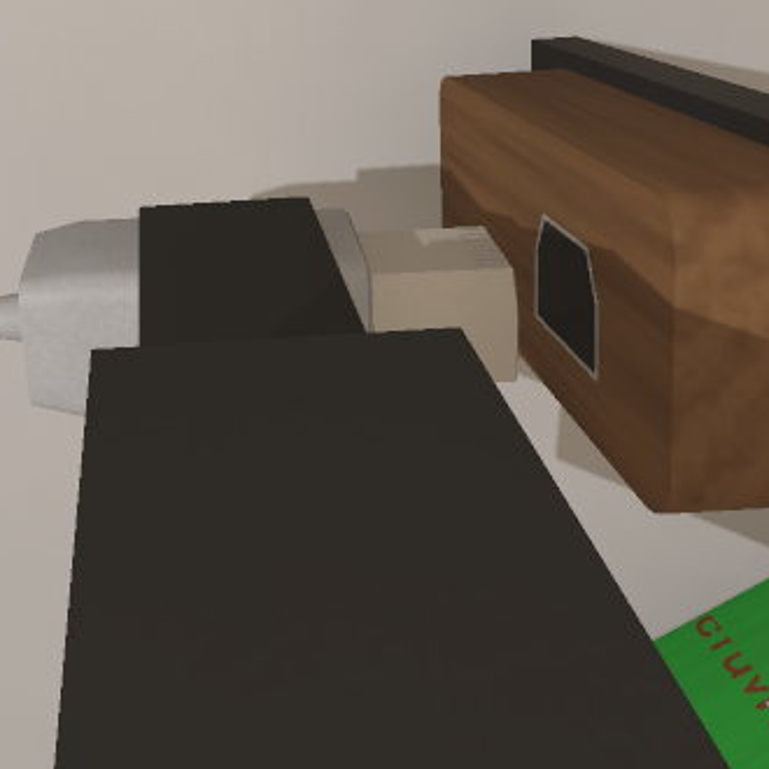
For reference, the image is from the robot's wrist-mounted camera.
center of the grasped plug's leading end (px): (497, 295)
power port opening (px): (564, 288)
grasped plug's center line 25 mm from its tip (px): (295, 304)
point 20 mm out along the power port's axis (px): (398, 298)
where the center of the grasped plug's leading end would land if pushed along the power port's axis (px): (553, 292)

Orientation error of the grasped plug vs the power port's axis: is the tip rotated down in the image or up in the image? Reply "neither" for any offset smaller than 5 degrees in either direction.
neither

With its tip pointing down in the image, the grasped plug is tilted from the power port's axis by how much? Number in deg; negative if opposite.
1.0

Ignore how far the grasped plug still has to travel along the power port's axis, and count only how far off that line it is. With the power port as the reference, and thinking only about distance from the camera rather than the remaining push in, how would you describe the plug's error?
Further from the camera than the target

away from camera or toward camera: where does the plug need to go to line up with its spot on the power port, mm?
toward camera, 3.5 mm

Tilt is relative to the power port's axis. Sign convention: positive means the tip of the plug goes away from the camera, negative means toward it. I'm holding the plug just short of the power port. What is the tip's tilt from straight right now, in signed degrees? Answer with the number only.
-2.2

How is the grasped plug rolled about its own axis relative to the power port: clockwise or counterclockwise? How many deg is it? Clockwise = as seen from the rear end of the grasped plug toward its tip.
6.0 degrees clockwise
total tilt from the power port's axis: 2.4 degrees
